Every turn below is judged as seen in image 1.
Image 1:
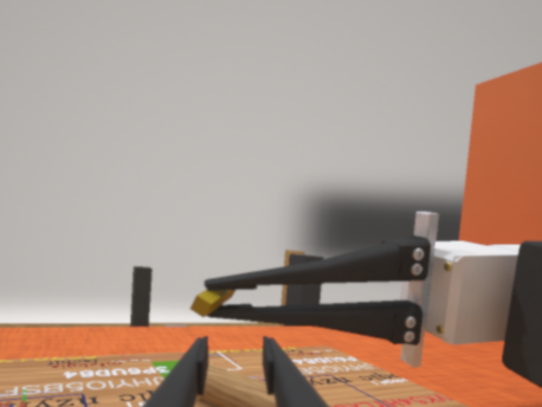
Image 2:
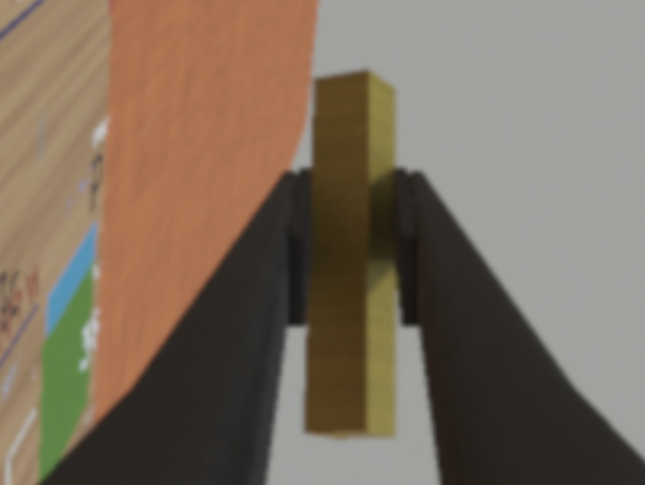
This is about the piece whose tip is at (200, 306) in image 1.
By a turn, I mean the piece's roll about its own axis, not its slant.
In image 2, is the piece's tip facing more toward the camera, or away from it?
Away
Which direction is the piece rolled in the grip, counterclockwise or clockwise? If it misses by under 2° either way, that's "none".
Clockwise
